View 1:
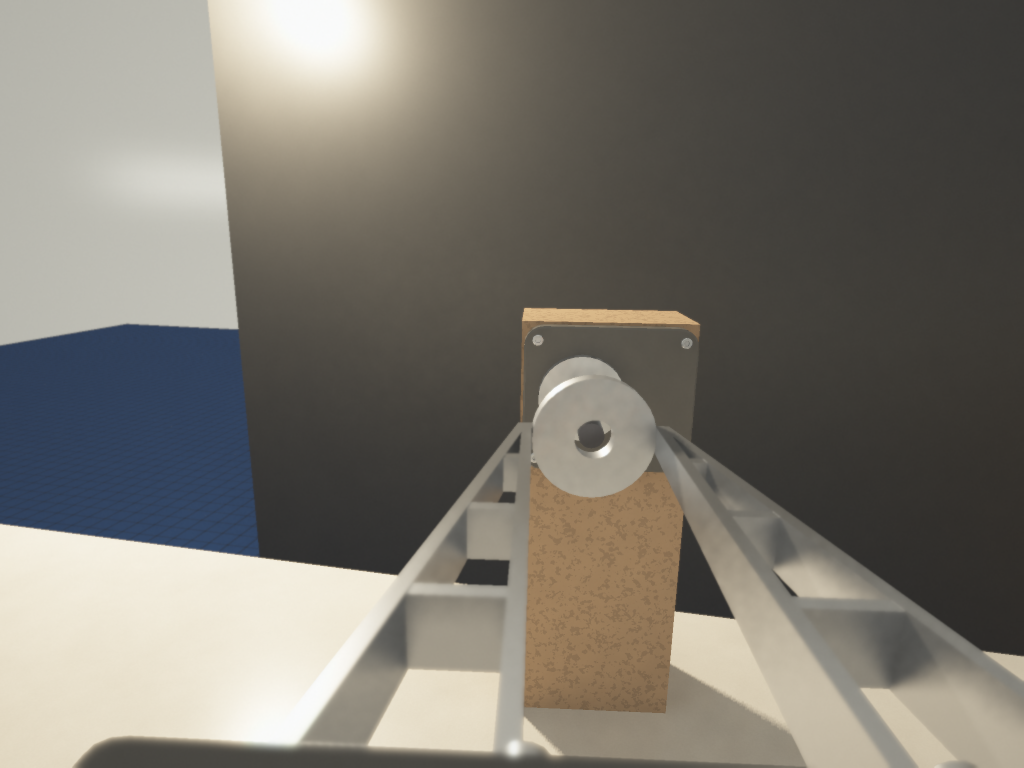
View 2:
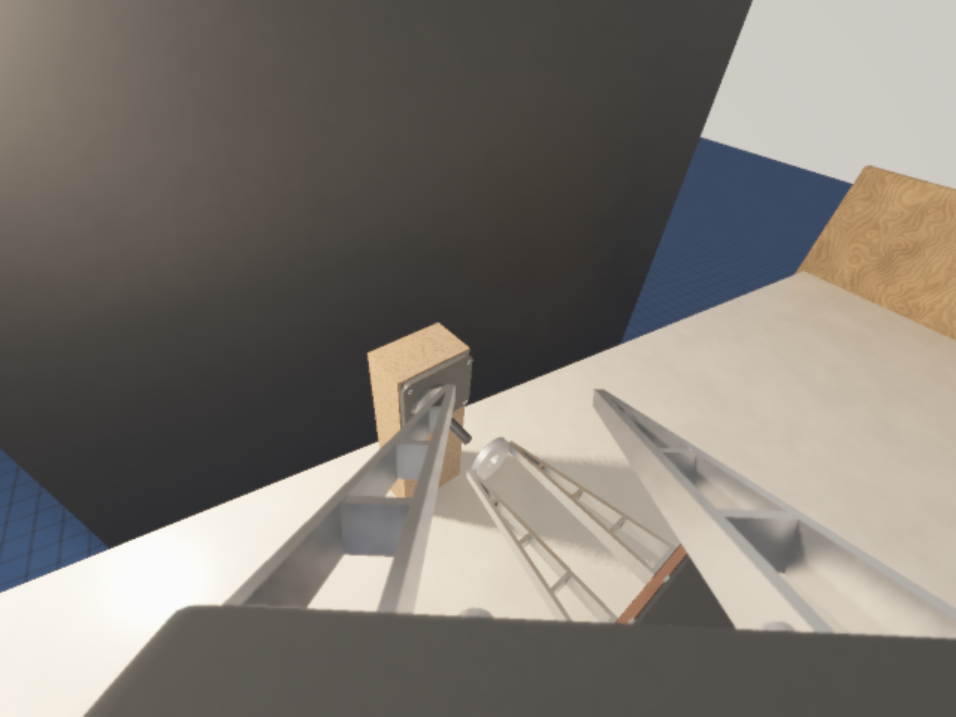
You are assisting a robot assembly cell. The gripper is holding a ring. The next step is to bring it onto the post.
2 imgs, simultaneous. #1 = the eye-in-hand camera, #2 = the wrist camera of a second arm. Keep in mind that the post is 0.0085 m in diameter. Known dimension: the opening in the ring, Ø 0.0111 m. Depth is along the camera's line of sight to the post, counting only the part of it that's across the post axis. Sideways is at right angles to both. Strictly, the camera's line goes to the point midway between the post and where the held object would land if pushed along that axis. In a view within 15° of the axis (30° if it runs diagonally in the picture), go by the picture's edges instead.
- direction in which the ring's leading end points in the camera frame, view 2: [-0.69, -0.51, 0.52]
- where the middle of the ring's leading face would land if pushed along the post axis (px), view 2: (466, 434)
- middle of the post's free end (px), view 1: (591, 436)
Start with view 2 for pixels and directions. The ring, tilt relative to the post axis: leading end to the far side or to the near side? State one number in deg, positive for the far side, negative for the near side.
-1.9
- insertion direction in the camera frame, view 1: [0.04, -0.24, 0.97]
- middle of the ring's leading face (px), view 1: (591, 433)
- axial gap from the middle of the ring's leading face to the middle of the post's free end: 25 mm
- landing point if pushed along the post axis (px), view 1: (585, 409)
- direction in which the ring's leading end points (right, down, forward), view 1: [-0.02, -0.24, 0.97]
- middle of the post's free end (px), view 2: (468, 440)
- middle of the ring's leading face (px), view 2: (488, 456)
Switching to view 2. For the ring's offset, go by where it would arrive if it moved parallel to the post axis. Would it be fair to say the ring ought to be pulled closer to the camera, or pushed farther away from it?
pushed
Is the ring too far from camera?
No
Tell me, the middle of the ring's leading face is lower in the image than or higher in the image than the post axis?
higher
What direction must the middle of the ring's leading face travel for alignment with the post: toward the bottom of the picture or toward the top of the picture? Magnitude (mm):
down, 2 mm
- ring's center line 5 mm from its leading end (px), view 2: (493, 461)
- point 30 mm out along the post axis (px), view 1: (600, 470)
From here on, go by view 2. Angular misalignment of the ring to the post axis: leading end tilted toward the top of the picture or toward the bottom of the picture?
down
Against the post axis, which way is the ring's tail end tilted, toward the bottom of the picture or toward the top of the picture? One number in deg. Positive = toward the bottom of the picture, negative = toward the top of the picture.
-3.2
